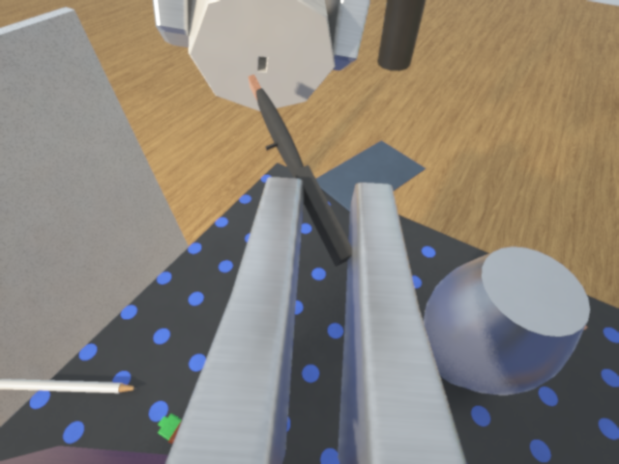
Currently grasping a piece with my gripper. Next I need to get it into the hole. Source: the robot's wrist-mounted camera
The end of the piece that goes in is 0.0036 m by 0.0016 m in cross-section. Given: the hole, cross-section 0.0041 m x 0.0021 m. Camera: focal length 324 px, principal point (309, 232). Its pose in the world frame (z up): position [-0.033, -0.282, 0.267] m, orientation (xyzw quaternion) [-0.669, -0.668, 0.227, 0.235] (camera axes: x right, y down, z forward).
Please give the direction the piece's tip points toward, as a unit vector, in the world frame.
[-0.82, -0.44, 0.37]
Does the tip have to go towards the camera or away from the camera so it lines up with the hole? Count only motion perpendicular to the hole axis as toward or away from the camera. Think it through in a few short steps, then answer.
Tip at (251, 80), hole at (262, 64)
Gap along the axis ≈ 6.3 mm
Pushed straight in, it lands at (250, 60)
Its miss has a component of 4.1 px towards the camera
Scale that way ≈ 3.6 px/mm
Offset = 4.1 / 3.6 = 1.1 mm
=> away
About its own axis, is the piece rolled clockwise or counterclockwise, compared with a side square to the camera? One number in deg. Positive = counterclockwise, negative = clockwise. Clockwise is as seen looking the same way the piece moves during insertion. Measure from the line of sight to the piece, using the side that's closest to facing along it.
-12
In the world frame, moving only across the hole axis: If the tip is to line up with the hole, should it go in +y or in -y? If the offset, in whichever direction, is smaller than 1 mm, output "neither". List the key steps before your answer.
Move right ≈ 2.7 mm, along [-0.12, 0.99, -0.05]
Move away from the camera ≈ 1.2 mm, along [-0.28, -0.09, -0.96]
y: 2.7 × 0.99 + 1.2 × -0.09 = 2.6 mm
=> +y
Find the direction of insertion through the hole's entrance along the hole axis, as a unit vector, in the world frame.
[-0.95, -0.10, 0.29]
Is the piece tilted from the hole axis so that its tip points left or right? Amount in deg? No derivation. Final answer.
21 deg left
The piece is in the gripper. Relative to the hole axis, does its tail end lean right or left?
right
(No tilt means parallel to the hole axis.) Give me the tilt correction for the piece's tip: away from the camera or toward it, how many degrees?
Away from the camera, 5°
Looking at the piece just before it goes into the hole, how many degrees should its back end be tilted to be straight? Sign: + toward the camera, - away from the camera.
+5°
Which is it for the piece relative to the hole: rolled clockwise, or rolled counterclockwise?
counterclockwise
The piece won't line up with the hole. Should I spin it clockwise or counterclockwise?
Spin it 11° clockwise.
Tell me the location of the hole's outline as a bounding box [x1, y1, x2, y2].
[257, 56, 267, 72]
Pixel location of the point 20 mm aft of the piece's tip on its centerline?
(289, 152)
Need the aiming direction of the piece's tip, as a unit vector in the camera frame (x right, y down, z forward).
[-0.44, -0.87, 0.21]
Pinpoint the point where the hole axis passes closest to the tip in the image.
(264, 84)
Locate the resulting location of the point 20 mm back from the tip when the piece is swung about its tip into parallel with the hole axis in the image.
(255, 154)
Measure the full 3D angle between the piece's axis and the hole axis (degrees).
21
